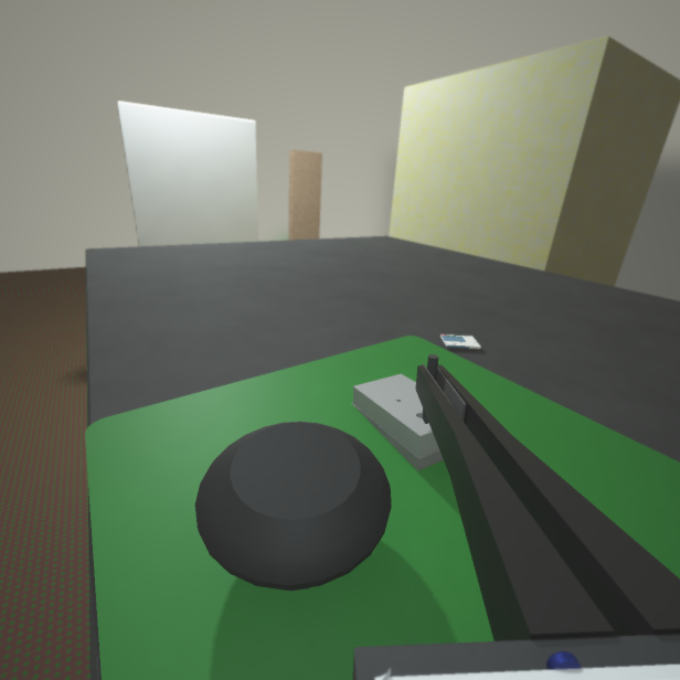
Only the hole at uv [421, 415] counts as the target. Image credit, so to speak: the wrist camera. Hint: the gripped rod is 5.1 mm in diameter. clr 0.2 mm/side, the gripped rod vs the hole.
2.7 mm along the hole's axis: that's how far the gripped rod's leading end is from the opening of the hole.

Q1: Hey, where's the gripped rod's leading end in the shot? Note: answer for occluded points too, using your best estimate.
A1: (426, 423)
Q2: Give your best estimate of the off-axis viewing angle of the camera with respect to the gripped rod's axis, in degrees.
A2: 57°
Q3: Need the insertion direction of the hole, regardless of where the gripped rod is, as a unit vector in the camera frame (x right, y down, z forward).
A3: [0.00, 0.96, 0.28]
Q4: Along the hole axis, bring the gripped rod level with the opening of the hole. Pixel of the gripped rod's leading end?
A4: (425, 427)
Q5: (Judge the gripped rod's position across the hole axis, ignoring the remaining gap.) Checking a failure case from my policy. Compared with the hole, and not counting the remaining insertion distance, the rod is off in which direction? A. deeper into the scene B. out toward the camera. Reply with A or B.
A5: B
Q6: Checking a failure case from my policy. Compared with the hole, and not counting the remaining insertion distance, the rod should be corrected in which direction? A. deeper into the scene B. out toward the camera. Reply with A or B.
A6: A
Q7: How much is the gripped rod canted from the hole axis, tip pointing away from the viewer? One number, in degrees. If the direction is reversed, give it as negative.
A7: +2
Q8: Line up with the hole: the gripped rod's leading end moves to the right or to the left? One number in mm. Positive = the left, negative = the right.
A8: +3.0
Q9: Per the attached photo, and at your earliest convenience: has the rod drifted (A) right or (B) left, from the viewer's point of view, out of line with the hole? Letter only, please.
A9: A
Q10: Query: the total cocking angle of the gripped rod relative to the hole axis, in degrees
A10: 2°
